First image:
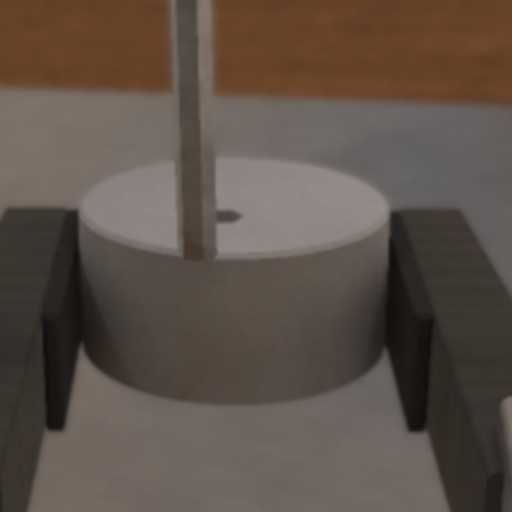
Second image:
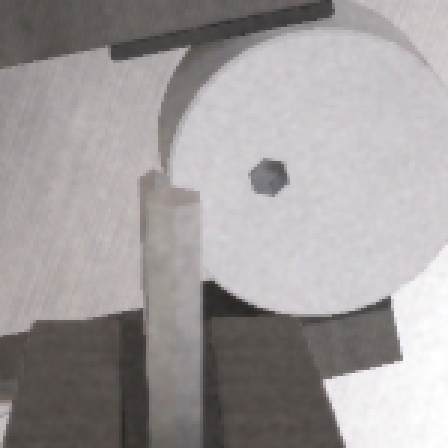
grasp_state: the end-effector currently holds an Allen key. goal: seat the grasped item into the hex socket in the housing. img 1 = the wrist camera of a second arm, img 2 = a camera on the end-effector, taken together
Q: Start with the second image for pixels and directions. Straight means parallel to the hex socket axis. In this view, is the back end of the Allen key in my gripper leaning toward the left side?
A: Yes
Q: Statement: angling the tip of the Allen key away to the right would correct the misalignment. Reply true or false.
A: false
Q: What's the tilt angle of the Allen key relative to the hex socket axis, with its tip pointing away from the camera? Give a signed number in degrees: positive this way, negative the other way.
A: +1.3
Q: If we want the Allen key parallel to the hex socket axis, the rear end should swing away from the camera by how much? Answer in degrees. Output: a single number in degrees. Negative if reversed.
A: +1.3
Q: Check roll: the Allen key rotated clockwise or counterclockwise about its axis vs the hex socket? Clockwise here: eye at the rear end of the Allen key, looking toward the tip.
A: Clockwise
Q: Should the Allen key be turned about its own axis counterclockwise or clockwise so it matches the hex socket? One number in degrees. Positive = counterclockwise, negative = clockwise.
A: +14.8
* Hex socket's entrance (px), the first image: (221, 216)
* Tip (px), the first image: (197, 256)
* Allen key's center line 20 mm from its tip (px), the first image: (192, 54)
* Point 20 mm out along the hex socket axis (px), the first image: (221, 30)
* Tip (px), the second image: (154, 184)
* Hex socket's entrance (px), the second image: (268, 177)
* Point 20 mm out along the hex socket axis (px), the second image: (294, 246)
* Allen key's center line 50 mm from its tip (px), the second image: (166, 387)
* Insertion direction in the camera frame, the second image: [-0.07, -0.31, 0.95]
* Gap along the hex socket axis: 0.2 mm
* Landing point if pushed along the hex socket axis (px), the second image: (154, 184)
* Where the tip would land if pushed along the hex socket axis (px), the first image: (197, 258)
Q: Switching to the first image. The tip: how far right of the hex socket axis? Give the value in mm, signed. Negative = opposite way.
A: -2.4
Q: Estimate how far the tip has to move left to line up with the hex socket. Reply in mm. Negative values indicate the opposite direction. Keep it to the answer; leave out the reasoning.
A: -2.4
